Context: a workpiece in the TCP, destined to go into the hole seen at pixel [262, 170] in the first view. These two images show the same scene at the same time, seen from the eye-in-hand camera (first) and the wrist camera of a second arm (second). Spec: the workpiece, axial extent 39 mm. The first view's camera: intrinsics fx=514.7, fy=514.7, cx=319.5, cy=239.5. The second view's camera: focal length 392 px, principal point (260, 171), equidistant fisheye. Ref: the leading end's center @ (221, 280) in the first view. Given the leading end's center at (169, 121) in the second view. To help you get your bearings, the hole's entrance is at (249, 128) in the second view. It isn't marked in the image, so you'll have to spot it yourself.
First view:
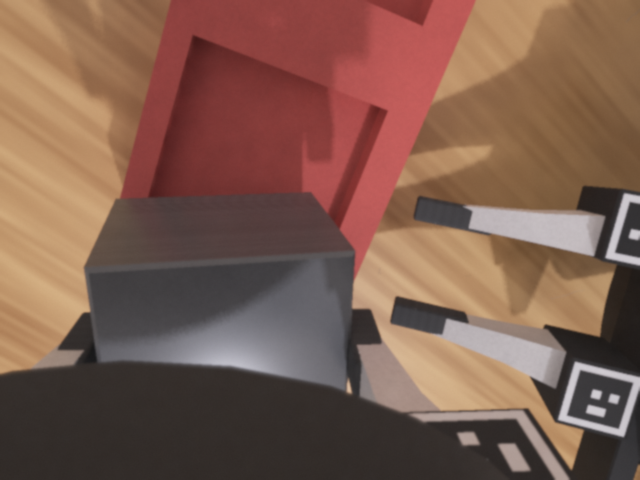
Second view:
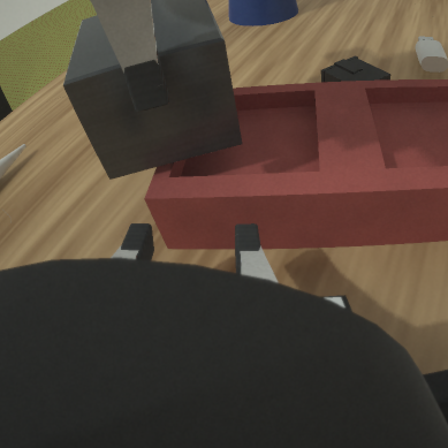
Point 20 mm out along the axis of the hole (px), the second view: (240, 77)
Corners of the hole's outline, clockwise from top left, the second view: (198, 98), (314, 90), (319, 171), (168, 177)
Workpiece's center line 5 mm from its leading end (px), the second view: (165, 110)
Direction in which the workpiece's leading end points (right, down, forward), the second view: [0.10, 0.68, 0.73]
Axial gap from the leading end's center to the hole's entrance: 4.4 mm
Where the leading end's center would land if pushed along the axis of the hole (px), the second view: (172, 131)
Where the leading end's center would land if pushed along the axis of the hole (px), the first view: (221, 272)

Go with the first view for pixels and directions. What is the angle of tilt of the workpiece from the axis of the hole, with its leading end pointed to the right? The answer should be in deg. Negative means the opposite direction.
-6

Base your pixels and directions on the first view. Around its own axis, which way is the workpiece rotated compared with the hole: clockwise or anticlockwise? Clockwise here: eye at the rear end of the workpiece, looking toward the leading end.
Anticlockwise

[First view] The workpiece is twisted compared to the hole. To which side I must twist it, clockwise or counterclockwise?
Clockwise

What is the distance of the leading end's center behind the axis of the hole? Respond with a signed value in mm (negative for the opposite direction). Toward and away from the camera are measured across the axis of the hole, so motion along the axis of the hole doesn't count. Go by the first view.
27.1

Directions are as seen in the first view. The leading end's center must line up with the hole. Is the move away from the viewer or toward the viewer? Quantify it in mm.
27.1 mm toward

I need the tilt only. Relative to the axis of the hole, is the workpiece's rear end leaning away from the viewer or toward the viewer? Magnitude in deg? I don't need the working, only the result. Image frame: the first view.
1° toward

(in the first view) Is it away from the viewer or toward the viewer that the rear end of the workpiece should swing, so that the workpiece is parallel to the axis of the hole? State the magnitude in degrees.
1° away

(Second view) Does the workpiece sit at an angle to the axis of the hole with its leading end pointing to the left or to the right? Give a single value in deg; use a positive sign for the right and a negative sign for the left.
0
